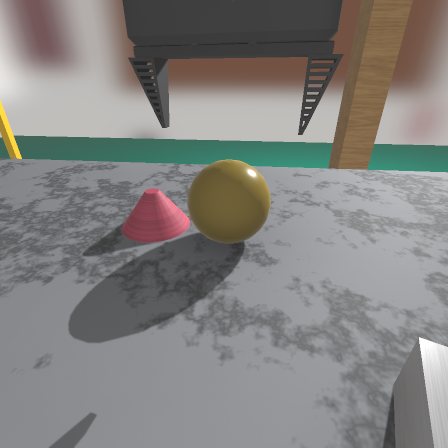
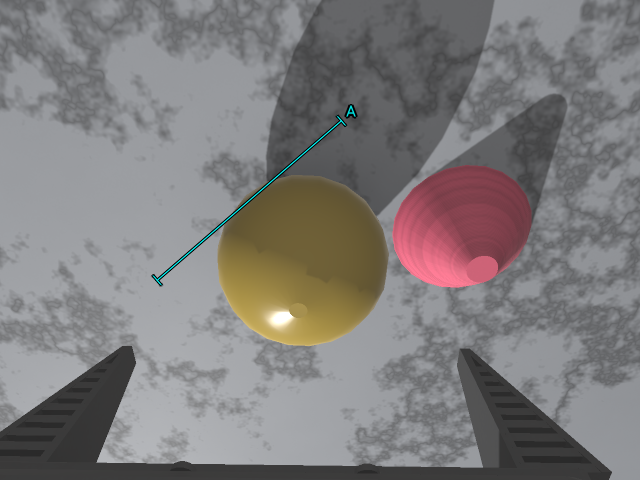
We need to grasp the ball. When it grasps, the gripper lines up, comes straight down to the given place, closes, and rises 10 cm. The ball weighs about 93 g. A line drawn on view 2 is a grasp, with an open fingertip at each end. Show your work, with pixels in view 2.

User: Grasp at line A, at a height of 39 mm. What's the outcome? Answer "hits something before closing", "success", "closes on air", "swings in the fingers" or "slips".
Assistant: Open fingertips: [157, 280] and [341, 120]
Way in: clear.
The fingers overlap it by 8 mm from their tips.
They meet a corner or a slope.
That's too steep for friction to hold.
Answer: slips
